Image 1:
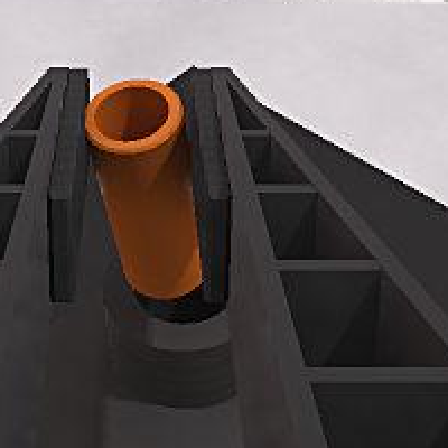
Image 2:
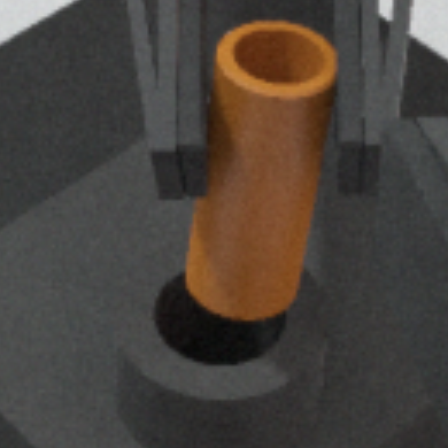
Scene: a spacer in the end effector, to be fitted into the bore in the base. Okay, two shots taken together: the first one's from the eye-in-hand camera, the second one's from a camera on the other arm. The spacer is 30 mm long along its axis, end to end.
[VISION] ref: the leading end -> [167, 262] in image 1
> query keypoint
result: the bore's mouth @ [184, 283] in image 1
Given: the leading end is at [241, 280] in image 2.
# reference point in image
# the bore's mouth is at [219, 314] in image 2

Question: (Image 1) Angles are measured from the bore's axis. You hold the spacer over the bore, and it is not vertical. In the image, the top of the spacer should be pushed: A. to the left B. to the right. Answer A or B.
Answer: B

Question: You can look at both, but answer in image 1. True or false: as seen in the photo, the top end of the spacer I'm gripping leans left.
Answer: True

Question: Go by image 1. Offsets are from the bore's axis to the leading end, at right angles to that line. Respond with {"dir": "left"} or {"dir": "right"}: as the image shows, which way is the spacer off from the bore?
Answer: {"dir": "left"}

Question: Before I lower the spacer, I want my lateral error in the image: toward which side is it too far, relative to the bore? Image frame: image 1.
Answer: The left.

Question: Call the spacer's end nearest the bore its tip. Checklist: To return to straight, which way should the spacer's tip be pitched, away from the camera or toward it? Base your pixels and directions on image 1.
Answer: The tip should be pitched 5° toward the camera.
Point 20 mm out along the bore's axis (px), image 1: [177, 180]
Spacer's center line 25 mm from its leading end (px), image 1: [137, 139]
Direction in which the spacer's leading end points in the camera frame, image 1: [0.16, 0.67, 0.72]
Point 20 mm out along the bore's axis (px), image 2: [224, 185]
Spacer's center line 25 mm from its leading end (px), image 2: [272, 94]
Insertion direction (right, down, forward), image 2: [0.04, 0.68, 0.73]
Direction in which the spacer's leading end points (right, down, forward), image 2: [-0.05, 0.74, 0.67]
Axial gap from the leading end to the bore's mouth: 5.1 mm
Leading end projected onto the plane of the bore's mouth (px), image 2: [239, 311]
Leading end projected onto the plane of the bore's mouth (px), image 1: [169, 286]

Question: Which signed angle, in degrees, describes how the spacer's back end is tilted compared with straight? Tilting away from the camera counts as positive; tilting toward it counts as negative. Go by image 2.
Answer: +6°

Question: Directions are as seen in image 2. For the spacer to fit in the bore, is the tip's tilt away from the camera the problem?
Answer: No
